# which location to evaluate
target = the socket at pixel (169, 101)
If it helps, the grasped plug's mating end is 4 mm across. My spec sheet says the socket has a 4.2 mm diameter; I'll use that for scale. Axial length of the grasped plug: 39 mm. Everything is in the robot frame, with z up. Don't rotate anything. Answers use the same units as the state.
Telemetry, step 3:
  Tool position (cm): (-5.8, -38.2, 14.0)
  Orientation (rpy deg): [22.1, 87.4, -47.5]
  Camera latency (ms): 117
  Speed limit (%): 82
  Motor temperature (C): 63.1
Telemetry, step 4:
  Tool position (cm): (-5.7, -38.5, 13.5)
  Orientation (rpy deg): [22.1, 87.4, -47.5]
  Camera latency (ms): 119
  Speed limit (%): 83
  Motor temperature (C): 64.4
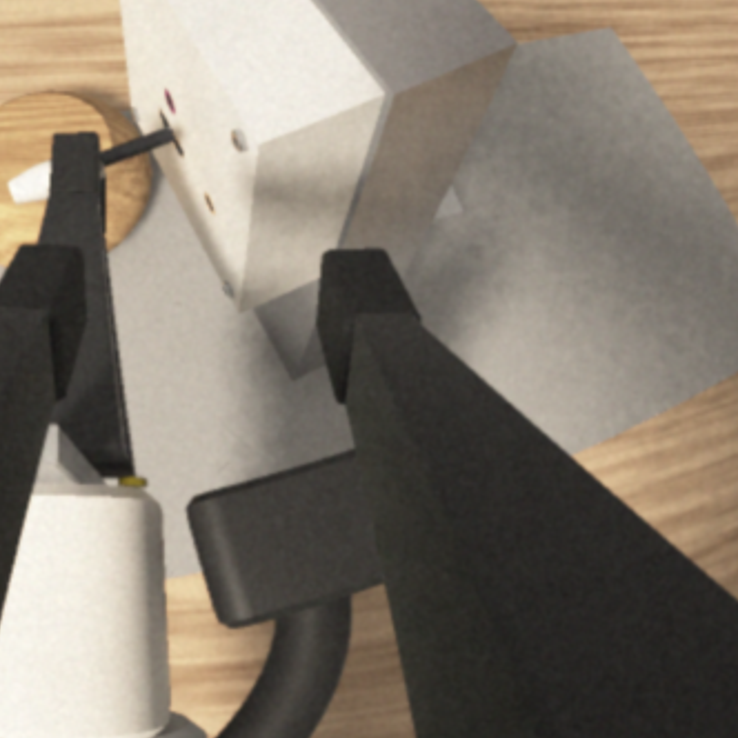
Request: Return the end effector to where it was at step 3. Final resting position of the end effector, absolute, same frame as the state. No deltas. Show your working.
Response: Now at (-5.7, -38.5, 13.5)
Move by (-0.1, 0.3, 0.5)
x: -5.7 - 0.1 = -5.8
y: -38.5 + 0.3 = -38.2
z: 13.5 + 0.5 = 14.0
=> (-5.8, -38.2, 14.0)
